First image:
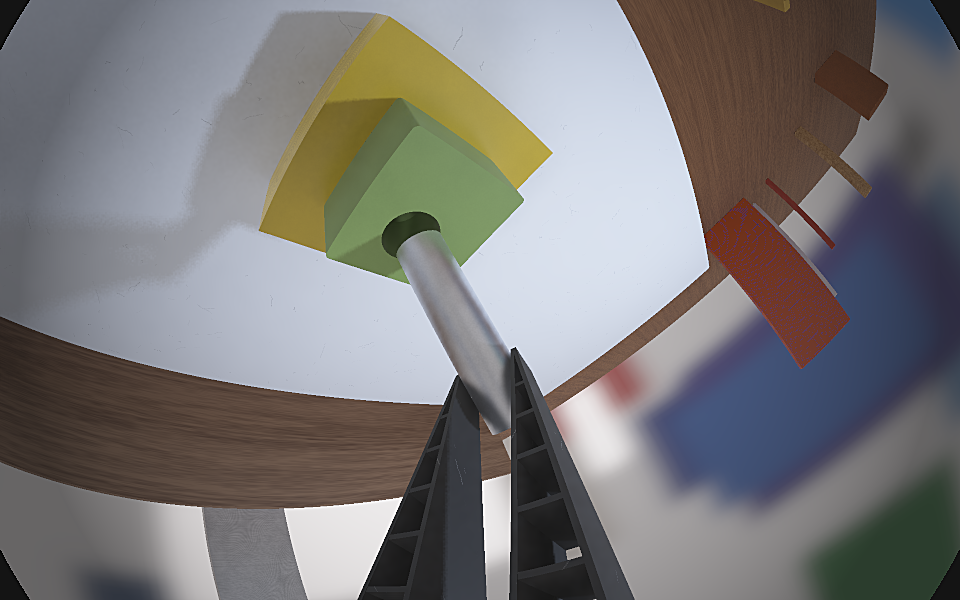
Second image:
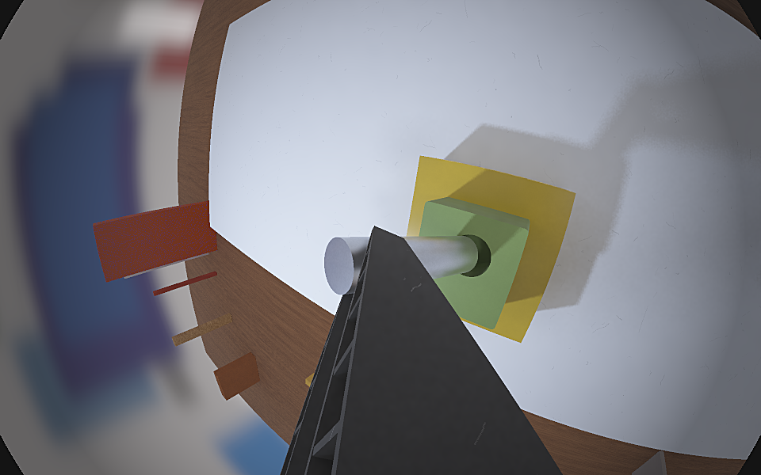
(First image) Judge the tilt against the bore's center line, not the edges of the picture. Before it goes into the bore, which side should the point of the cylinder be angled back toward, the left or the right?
It should be angled back toward the right.

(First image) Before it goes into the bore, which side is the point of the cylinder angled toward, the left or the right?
It's angled toward the left.

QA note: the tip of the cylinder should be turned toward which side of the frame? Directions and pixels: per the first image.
Right

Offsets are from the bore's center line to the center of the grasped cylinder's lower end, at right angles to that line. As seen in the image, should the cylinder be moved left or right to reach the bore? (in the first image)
Left

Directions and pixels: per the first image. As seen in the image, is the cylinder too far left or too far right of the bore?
Too far right

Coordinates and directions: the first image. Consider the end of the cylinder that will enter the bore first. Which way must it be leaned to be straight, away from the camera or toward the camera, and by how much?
Away from the camera, 19°

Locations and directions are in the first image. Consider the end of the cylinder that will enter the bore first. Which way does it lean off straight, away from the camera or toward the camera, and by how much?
Toward the camera, 19°

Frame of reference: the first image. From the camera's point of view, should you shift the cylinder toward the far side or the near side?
The near side

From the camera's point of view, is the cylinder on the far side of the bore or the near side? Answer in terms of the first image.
The far side
